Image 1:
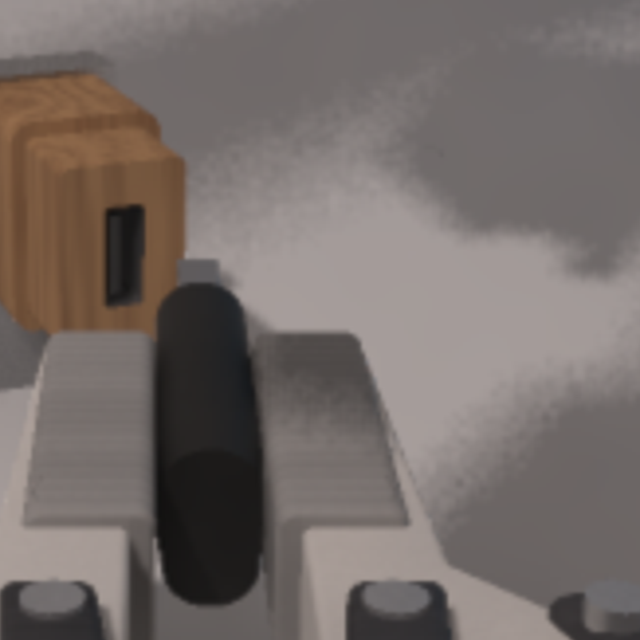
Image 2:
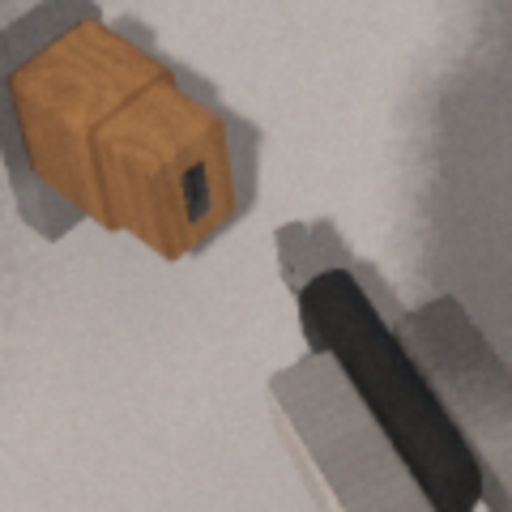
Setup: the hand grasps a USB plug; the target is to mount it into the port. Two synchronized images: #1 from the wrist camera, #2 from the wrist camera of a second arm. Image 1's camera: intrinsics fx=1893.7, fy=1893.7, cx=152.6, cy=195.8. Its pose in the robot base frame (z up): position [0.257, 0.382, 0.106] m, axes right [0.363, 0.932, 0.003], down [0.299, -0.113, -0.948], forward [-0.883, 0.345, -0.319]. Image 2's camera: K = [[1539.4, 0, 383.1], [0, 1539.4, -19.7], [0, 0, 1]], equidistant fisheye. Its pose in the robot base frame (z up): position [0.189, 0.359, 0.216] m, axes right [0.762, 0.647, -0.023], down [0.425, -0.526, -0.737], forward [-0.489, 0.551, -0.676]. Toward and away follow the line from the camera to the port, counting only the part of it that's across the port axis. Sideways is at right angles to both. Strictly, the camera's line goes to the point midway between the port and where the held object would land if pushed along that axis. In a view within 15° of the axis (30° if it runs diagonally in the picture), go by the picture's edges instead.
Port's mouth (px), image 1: (124, 256)
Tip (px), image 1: (197, 310)
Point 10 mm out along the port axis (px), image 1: (155, 285)
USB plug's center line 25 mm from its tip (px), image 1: (203, 405)
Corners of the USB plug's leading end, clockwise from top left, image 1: (176, 258), (218, 258), (217, 362), (176, 362)
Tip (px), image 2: (289, 247)
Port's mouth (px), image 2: (196, 192)
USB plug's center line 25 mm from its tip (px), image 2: (366, 366)
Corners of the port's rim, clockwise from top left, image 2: (180, 176), (202, 157), (211, 208), (189, 226)
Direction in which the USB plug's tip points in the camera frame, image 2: [-0.47, -0.57, 0.67]
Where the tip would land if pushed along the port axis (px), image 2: (202, 186)
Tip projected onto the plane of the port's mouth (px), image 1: (135, 253)

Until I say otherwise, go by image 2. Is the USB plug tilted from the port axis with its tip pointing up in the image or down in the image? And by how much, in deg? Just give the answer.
18° up

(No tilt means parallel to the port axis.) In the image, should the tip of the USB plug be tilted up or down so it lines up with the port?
down

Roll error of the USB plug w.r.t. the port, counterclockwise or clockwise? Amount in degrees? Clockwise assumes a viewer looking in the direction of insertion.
0°

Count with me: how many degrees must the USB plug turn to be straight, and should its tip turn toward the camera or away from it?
11 degrees, toward the camera.

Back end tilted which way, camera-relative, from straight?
Toward the camera.

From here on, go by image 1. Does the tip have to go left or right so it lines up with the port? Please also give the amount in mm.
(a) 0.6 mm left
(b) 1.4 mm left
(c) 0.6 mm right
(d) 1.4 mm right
b

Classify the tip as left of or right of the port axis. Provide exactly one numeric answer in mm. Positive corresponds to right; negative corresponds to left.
1.4
